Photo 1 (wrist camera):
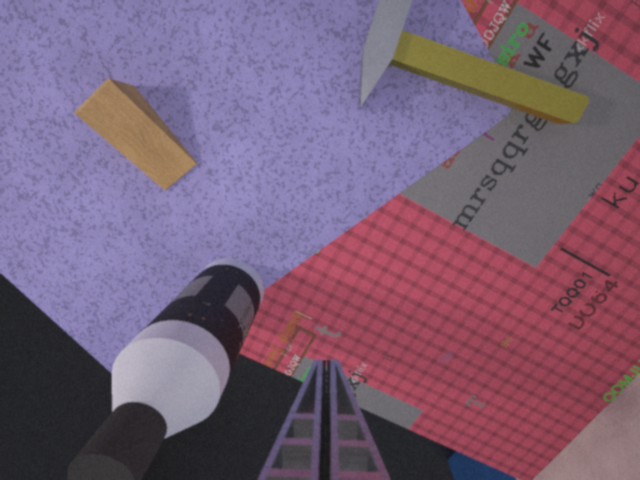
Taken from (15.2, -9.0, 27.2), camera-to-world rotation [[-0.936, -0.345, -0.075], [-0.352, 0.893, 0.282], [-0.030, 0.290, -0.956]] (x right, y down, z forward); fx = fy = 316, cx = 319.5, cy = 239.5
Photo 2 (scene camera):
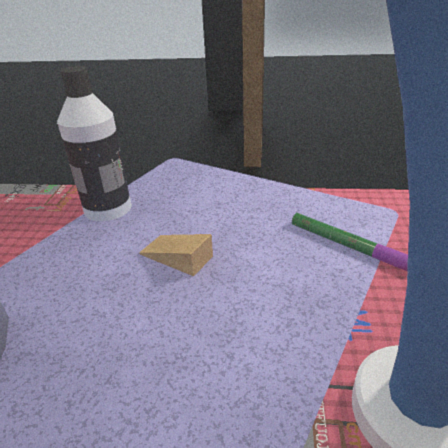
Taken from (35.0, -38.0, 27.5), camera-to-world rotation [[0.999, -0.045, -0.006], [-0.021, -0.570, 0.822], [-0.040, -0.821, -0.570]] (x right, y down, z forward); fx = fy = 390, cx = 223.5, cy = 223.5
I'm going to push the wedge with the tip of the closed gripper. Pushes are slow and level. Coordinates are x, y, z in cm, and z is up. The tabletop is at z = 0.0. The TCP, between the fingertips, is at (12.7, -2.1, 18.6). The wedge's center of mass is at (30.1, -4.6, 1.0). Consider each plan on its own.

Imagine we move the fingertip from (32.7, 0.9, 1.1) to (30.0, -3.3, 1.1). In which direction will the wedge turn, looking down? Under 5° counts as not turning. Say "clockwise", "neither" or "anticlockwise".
anticlockwise

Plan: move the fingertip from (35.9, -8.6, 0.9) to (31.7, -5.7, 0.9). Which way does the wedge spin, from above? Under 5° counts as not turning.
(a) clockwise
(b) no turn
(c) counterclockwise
b

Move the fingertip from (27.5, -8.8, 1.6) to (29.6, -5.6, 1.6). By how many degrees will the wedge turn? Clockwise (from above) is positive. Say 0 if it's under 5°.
0
